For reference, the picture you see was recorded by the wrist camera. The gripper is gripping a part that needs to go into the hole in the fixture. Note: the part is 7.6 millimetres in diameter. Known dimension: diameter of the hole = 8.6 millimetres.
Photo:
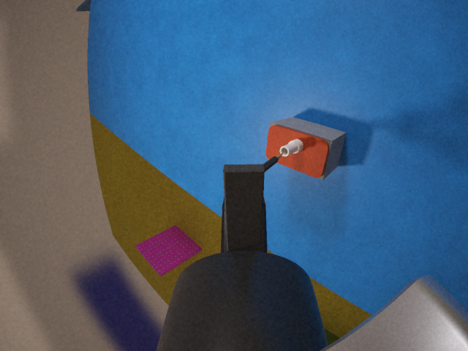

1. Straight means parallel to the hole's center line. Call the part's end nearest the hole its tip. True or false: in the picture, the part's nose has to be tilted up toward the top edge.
False

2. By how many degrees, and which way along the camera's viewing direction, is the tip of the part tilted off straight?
4.8° toward the camera

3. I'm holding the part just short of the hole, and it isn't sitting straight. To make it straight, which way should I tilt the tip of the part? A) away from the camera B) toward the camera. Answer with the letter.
A
